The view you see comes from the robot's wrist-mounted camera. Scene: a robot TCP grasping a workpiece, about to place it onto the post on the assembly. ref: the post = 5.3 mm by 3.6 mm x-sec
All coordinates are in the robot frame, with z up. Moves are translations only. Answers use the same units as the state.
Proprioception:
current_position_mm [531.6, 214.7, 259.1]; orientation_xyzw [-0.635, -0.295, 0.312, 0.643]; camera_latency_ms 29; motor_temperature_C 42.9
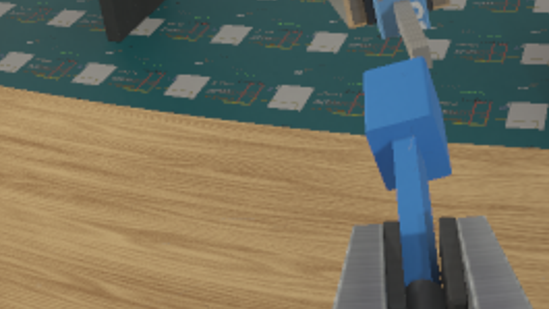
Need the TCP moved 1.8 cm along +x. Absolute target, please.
[549.6, 214.7, 259.1]
